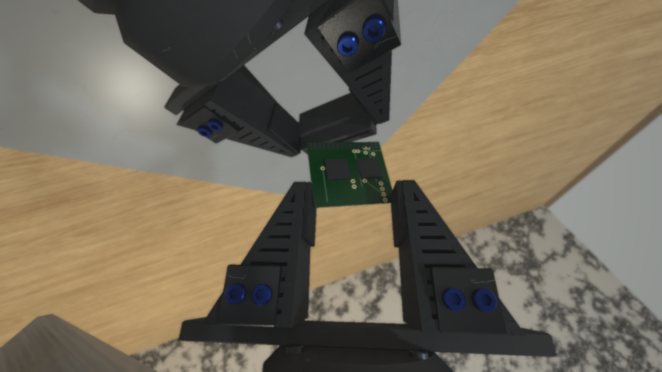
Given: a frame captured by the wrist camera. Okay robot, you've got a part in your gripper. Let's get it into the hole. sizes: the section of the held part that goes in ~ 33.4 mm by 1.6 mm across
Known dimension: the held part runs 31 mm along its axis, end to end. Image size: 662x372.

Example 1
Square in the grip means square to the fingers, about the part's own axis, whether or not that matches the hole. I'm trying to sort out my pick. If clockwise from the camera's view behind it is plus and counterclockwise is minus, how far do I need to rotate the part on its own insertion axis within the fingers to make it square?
-14°
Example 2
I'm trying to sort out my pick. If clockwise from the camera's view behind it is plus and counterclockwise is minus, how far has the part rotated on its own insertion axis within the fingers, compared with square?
14°
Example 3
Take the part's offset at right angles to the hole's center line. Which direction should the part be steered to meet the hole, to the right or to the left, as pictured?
It should be steered to the left.
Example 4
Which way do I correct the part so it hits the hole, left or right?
left
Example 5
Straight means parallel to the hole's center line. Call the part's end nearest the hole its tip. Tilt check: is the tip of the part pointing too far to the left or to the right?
left
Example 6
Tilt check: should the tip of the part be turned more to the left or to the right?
right
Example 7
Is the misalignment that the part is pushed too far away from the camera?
No
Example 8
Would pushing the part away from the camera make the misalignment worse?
No
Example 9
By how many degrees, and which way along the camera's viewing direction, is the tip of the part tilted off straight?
5° away from the camera
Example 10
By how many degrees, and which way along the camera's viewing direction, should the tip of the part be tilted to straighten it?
5° toward the camera
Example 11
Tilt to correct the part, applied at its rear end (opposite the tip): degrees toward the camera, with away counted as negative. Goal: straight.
-5°
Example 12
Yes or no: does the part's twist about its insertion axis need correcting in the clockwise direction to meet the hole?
No
